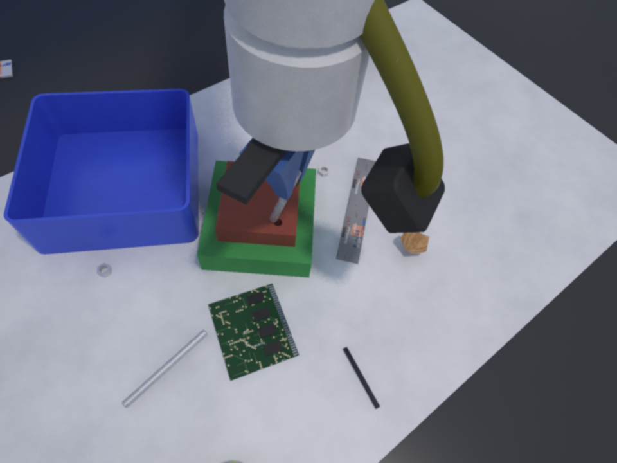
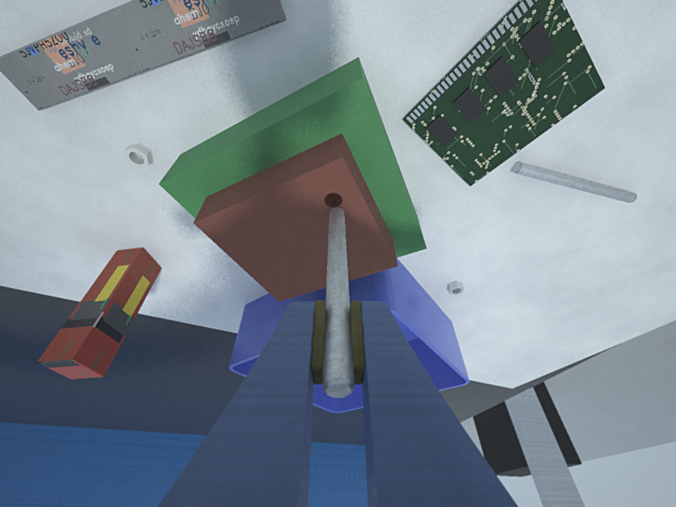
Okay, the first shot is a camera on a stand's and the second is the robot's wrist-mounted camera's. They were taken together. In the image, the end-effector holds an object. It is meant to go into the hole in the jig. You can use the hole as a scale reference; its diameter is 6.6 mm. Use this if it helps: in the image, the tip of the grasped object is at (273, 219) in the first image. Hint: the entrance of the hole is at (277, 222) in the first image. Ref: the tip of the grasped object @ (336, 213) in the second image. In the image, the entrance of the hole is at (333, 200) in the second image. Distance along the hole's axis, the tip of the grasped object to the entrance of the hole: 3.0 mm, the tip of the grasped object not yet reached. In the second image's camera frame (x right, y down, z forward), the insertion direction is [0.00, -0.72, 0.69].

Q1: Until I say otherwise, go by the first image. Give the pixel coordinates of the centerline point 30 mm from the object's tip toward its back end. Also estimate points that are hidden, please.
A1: (281, 202)

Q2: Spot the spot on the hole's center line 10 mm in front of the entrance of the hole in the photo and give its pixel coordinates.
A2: (278, 215)

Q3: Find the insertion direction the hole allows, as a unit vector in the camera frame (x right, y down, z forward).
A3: [-0.08, 0.50, 0.86]

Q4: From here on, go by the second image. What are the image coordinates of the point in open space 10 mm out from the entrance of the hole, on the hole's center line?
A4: (332, 218)

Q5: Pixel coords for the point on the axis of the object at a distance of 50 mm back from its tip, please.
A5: (337, 304)

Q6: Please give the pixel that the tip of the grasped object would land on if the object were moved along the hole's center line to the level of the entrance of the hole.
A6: (336, 208)

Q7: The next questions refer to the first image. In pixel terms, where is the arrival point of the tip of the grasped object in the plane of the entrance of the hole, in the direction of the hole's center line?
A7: (273, 221)

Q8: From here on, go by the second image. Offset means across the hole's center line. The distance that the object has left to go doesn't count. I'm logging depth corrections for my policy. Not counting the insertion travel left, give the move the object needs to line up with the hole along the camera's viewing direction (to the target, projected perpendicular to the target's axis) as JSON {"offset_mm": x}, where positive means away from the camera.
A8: {"offset_mm": -3.4}

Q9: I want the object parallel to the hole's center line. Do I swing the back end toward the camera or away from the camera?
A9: away

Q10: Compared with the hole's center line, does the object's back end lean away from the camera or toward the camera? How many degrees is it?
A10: toward, 13.9°

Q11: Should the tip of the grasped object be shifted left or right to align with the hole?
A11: left

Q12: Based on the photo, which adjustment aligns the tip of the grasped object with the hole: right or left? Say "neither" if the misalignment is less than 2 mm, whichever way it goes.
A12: neither
